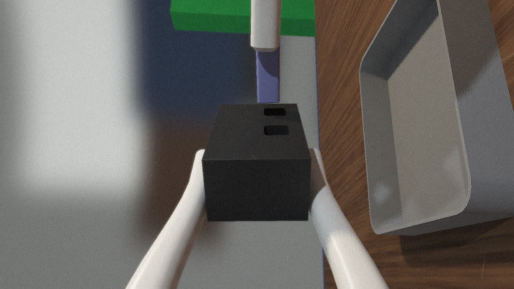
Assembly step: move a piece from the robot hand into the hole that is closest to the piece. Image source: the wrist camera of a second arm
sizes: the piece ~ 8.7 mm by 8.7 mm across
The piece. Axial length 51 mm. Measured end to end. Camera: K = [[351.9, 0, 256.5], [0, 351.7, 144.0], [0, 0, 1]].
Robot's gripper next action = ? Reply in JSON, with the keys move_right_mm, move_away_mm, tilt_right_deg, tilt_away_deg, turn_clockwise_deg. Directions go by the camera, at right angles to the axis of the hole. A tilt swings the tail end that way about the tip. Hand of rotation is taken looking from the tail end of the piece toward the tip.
{"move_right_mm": 2.5, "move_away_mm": 0.3, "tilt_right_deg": 0, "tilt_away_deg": 0, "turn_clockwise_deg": 0}

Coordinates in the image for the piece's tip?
(268, 99)

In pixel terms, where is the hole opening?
(274, 111)

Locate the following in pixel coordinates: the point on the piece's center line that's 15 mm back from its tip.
(268, 62)

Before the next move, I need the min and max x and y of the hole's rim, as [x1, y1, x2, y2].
[263, 107, 286, 115]

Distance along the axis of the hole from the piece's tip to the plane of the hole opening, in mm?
5.1 mm

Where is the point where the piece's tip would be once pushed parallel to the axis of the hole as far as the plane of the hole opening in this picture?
(268, 112)
